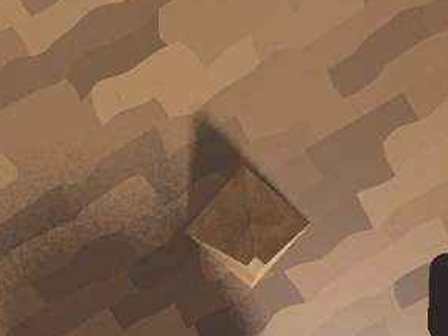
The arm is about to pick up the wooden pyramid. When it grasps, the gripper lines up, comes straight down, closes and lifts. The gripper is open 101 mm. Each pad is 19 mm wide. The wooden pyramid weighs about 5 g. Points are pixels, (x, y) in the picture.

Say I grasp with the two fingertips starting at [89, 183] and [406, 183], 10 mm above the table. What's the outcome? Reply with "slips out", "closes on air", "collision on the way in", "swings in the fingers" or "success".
slips out
